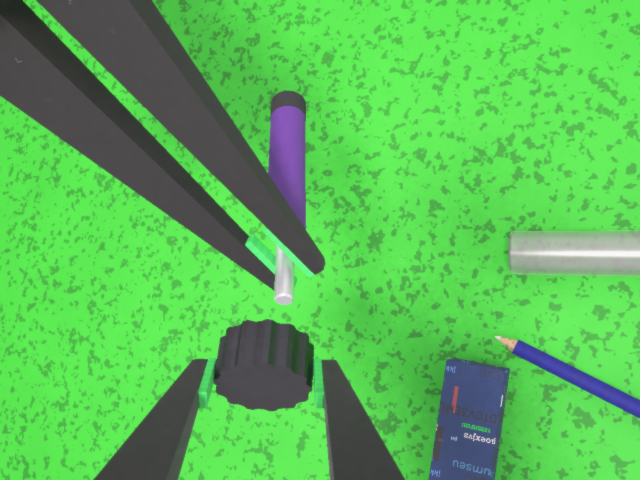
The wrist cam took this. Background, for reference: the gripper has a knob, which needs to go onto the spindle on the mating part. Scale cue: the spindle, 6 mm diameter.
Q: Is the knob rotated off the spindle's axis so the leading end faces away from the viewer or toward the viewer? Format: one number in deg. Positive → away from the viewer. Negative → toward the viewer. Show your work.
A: If it were straight, the knob would be seen about 62° from end-on
It's seen about 58° from end-on
Its rear end leans 62 - 58 = 4° toward the viewer, so its leading end points away from the viewer
Final answer: +4

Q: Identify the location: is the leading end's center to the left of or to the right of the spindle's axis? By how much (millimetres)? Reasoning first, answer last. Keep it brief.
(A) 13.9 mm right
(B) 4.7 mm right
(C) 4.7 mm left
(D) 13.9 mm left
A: Leading end at (267, 345), spindle at (284, 300)
Gap along the axis ≈ 12.1 mm
Pushed straight on, it lands at (268, 311)
Its miss has a component of 15.3 px to the left
Scale that way ≈ 3.26 px/mm
Offset = 15.3 / 3.26 = 4.7 mm
Final answer: C

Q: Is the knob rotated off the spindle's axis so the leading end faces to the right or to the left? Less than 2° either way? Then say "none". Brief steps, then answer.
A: Leading end at (267, 345)
10 mm back along its center line: (263, 375)
If it were straight, that would be at (265, 376)
The difference has a component of 1.8 px to the left
At about 3.47 px/mm, that's 1.8 / 3.47 = 0.5 mm
Its rear end leans asin(0.5 / 10) = 3° that way, so its leading end points to the right
Final answer: right

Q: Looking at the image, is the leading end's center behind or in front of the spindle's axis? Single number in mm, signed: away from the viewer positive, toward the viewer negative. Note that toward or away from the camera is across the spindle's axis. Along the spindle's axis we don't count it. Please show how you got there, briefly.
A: Leading end at (267, 345), spindle at (284, 300)
Gap along the axis ≈ 12.1 mm
Pushed straight on, it lands at (268, 311)
Its miss has a component of 11.1 px away from the viewer
Scale that way ≈ 1.73 px/mm
Offset = 11.1 / 1.73 = 6.4 mm
Final answer: +6.4
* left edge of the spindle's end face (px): (275, 300)
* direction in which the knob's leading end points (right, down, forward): [0.04, -0.74, 0.67]
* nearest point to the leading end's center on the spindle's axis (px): (283, 335)
